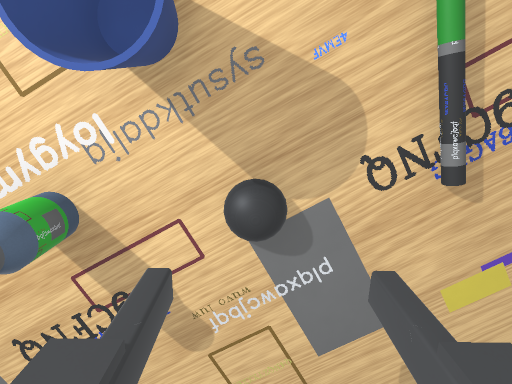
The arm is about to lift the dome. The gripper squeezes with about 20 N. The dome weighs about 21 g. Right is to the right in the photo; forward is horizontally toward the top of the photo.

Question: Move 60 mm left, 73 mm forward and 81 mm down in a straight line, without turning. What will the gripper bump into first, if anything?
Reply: Nothing
